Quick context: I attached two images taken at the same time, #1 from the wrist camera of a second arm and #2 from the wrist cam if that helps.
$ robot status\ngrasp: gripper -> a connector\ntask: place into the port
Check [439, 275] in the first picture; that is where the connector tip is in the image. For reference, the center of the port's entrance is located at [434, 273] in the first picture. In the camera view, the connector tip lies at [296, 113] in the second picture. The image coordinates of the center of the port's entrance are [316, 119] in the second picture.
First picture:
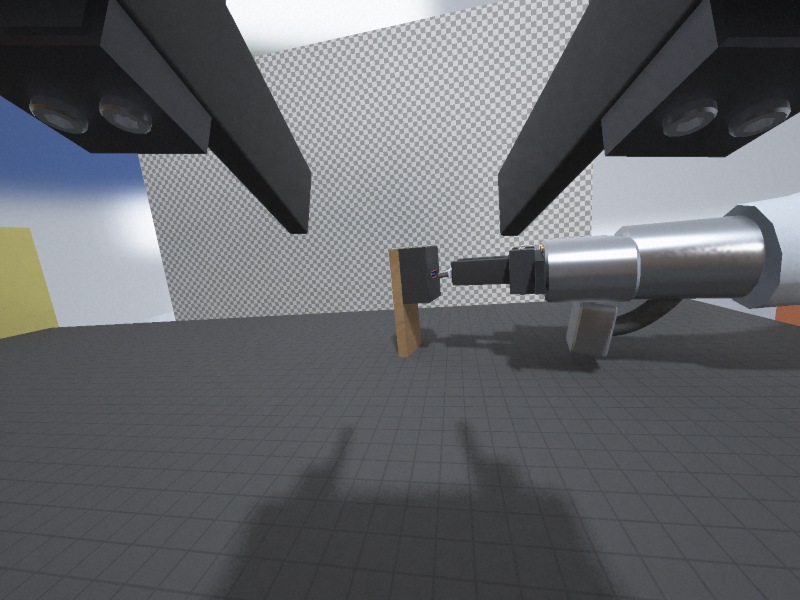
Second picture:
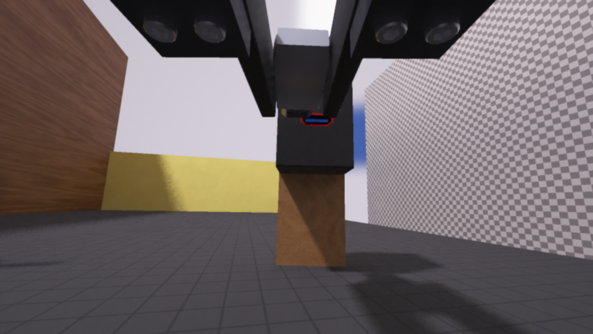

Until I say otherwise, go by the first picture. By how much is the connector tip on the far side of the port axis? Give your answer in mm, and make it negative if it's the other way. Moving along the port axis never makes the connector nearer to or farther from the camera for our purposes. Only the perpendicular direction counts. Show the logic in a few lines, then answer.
The first picture: tip at [439, 275], port at [434, 273]
The second picture: tip at [296, 113], port at [316, 119]
Let g be the gap along the axis, d the offset away from the first picture's camera, and s the offset downward in the first picture
s ≈ 1.4 mm
In the first picture it looks 5.0 mm out along the axis: 0.96 g + 0.29 d = 5.0
In the second picture it looks -9.7 mm across the axis (right is positive): 1.0 d + 0.09 s = -9.7
Solving: g = 8.2 mm, d = -9.8 mm
Answer: -9.8

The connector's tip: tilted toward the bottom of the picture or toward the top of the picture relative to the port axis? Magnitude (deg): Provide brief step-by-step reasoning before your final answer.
Tip at [439, 275]
10 mm back along its center line: [450, 273]
If it were straight, that would be at [451, 274]
The difference has a component of 1.6 px toward the top of the picture
At about 1.15 px/mm, that's 1.6 / 1.15 = 1.4 mm
Its back end leans asin(1.4 / 10) = 8° that way, so its tip points toward the bottom of the picture
Answer: Down, 8 degrees
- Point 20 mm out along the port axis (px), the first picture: [455, 272]
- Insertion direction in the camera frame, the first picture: [-0.92, 0.01, 0.40]
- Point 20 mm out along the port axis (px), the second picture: [320, 102]
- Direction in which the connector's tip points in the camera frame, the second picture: [-0.04, 0.29, 0.95]
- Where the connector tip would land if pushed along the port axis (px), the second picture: [296, 120]
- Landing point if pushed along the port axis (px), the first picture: [431, 275]

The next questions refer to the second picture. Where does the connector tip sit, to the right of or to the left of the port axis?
Left

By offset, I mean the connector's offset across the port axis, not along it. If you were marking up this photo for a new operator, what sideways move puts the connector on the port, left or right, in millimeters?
Right, 9.9 mm
